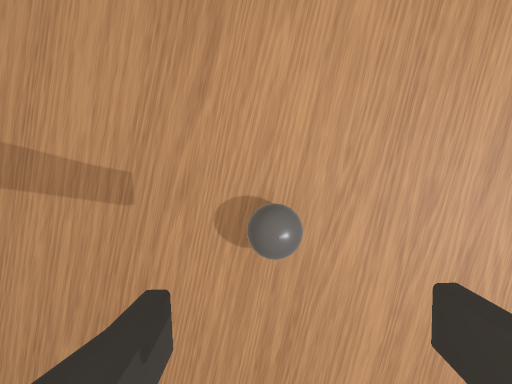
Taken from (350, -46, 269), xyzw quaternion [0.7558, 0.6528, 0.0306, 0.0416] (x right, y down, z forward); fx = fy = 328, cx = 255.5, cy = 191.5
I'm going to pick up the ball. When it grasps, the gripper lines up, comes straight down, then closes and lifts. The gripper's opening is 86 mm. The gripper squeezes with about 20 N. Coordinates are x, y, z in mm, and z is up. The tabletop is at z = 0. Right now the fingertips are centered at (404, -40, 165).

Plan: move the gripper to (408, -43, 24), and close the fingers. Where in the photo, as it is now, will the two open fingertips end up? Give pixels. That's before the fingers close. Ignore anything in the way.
(217, 234) and (330, 231)

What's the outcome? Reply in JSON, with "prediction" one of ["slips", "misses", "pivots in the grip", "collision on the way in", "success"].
{"prediction": "success"}

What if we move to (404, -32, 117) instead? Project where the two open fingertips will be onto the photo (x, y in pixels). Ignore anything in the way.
(214, 269) and (395, 265)

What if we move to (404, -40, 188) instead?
(148, 366) and (479, 359)
